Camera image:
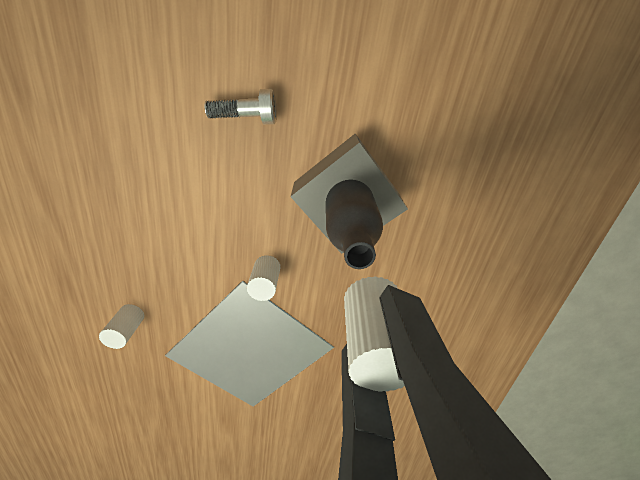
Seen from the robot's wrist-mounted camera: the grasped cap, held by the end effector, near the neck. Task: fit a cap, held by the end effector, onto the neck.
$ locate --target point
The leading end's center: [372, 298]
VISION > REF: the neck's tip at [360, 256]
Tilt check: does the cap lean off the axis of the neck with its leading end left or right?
right
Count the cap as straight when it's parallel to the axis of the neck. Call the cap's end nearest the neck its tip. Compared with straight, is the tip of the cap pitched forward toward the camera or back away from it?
The tip is pitched forward toward the camera.
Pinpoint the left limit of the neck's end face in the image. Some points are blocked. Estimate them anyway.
[344, 259]
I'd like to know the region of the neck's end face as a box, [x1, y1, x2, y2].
[344, 242, 375, 269]
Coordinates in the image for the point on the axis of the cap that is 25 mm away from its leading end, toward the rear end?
[381, 358]
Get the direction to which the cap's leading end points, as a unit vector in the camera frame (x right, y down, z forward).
[0.02, -0.55, 0.84]
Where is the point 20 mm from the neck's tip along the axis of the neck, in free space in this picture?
[365, 283]
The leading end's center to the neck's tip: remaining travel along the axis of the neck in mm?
29 mm
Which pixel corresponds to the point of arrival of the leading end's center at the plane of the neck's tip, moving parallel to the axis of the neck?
[363, 256]
